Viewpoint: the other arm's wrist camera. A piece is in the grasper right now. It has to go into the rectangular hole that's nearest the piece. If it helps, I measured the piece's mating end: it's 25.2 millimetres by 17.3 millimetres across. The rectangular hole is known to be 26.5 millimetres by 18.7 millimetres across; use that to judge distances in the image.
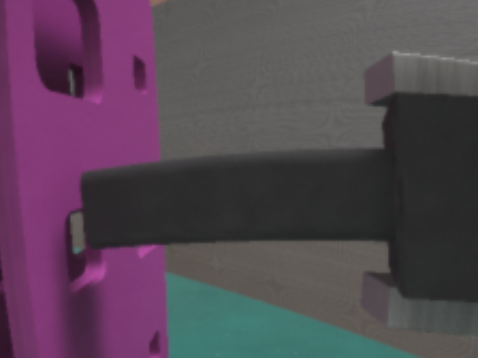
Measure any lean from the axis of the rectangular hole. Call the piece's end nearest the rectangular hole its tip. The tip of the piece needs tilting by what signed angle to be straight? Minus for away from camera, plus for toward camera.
+9.6°
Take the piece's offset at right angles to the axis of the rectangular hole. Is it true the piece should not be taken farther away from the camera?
No
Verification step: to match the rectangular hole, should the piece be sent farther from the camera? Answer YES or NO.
YES
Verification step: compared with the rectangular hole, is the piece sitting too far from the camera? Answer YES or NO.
NO
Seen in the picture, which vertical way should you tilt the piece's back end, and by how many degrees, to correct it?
Down, 3.1°
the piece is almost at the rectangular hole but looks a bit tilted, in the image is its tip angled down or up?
its tip is angled down.
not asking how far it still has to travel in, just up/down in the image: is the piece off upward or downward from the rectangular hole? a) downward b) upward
b
